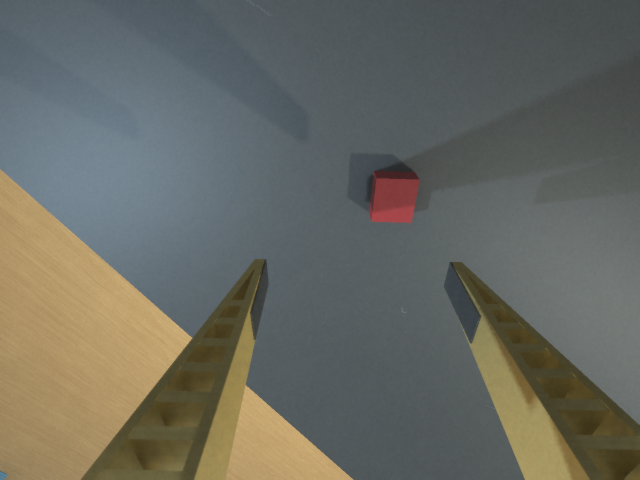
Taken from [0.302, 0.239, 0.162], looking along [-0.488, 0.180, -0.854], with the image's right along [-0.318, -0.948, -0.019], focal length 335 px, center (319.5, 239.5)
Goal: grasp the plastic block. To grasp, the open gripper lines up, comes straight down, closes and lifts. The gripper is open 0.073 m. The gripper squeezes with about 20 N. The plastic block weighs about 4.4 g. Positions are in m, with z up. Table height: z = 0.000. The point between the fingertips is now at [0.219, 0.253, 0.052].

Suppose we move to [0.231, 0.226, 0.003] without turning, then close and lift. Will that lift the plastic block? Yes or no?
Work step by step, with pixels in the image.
Open fingertips: [321, 181] and [467, 183]
Their height above the table: 0.003 m
Way in: clear.
The fingers overlap it by 0.007 m from their tips.
Width at the pads: 0.020 m
Once gripped, the pads press on it head-on.
Weight: about 4.4 g
Center of mass: [392, 197], 0.008 m horizontally from the middle of where it's gripped
The pads can hold that.
Answer: Yes

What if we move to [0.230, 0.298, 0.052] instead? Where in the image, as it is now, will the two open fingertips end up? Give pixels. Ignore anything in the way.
[158, 278] and [333, 280]
